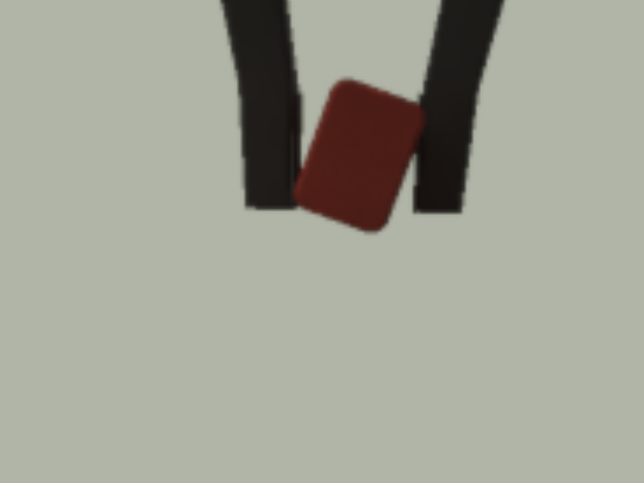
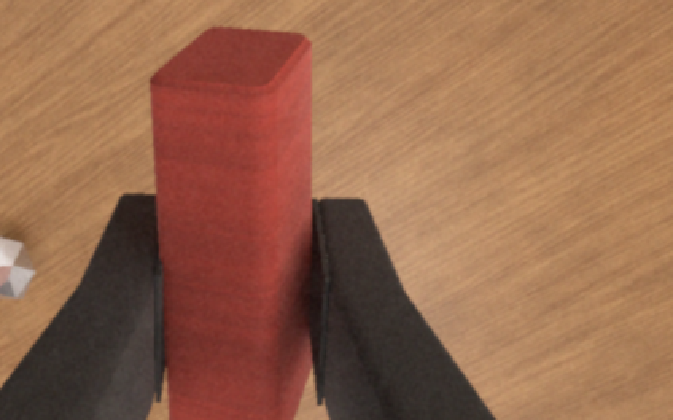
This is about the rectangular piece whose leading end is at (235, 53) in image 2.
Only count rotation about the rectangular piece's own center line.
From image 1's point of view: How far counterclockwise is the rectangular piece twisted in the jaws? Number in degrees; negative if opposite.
-18
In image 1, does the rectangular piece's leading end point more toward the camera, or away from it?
Toward
